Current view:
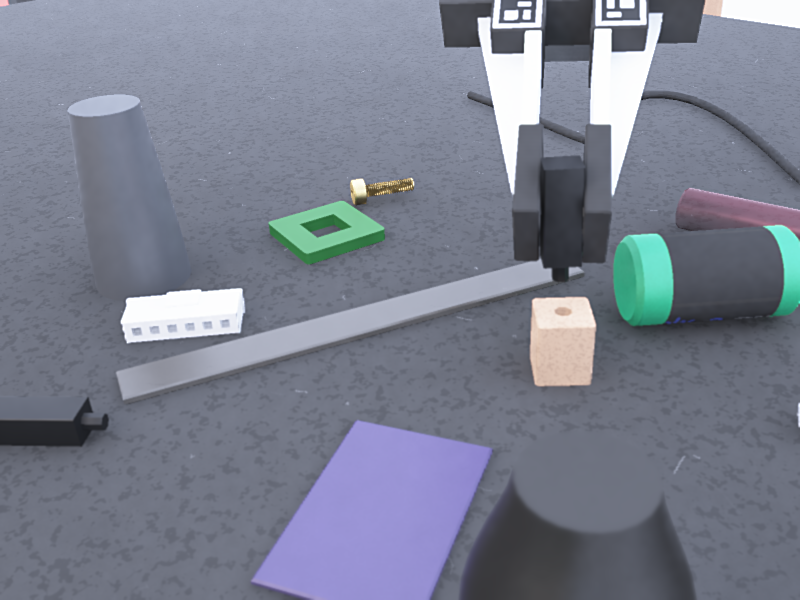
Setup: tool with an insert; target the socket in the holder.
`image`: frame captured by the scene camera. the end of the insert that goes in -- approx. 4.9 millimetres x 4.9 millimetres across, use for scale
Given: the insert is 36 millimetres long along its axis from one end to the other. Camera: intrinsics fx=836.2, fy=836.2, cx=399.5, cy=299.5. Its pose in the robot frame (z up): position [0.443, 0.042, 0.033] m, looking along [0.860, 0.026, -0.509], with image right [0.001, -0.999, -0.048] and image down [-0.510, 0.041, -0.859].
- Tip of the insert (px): (560, 278)
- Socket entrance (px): (563, 311)
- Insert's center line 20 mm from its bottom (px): (561, 216)
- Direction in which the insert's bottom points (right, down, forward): [0.08, 0.87, 0.48]
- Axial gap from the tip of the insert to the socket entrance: 11 mm
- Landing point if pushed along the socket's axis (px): (558, 308)
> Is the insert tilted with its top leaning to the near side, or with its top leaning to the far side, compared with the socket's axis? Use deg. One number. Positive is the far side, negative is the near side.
1.2
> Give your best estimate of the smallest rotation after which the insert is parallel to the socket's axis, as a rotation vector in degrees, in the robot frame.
[2, -2, 0]
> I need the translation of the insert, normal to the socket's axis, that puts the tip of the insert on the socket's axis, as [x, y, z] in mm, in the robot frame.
[-1.6, -1.2, 0.0]
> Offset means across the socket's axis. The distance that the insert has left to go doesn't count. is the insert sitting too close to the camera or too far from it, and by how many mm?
too far from the camera, 1 mm
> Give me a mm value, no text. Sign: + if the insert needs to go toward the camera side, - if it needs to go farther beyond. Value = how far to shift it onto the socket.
1
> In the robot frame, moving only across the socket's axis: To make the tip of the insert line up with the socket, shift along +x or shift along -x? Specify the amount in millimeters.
2 mm -x
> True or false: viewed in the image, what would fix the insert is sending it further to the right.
True
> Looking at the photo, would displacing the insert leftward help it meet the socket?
No
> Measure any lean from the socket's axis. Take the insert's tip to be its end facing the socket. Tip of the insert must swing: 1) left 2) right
1
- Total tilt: 2.2°
